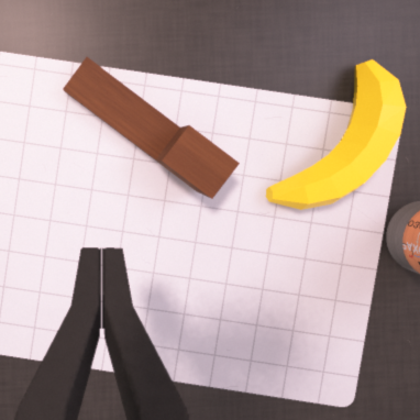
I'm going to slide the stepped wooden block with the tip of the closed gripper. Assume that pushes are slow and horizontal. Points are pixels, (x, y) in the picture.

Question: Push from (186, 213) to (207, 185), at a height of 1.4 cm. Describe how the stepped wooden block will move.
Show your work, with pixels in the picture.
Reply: In the picture, it goes mostly up.
The center of mass is at (164, 140).
The push's line passes right of the center of mass.
Pushing up, right of the center of mass, turns it counterclockwise.
Answer: It slides, and turns counterclockwise by about 15° (seen from above).
